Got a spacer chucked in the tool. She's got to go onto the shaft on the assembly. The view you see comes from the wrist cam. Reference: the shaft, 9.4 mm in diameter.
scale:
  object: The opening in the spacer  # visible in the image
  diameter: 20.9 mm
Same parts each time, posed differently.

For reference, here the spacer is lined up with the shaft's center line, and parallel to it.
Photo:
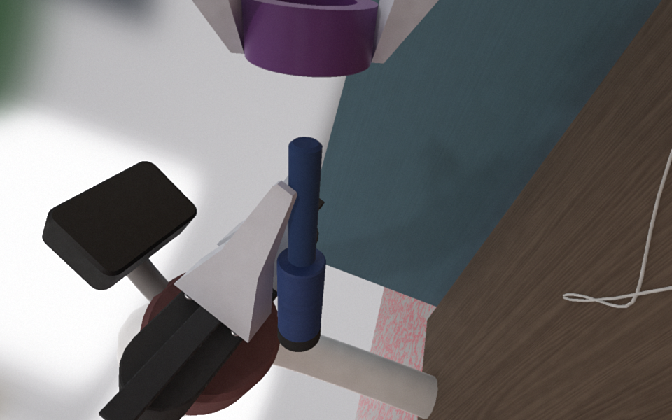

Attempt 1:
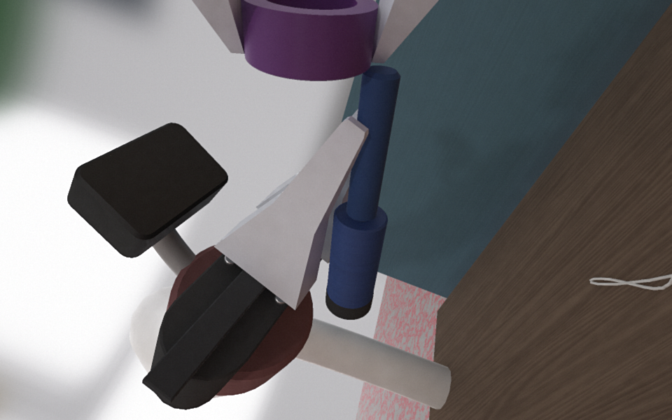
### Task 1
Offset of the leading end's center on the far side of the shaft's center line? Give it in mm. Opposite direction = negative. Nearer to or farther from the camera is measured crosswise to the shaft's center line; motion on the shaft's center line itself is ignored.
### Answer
+1
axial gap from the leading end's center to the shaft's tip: 1 mm

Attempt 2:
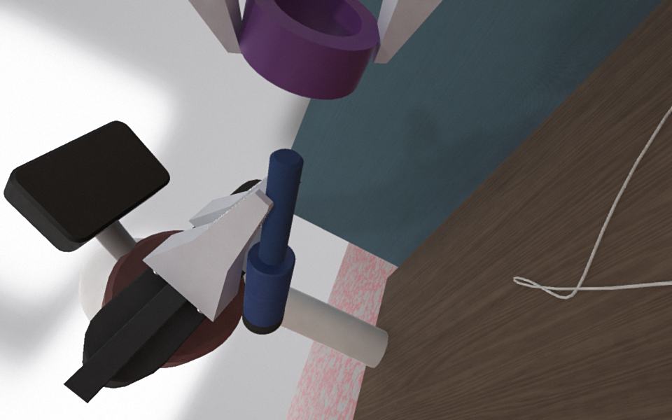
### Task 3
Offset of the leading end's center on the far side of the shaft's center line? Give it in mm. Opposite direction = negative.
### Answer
+7
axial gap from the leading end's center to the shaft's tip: 25 mm

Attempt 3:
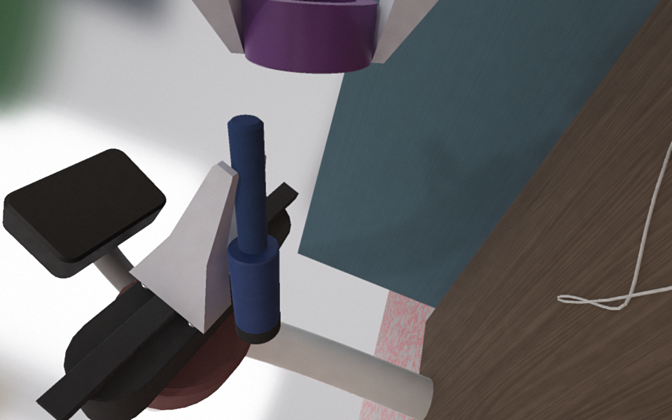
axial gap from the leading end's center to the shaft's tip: 16 mm
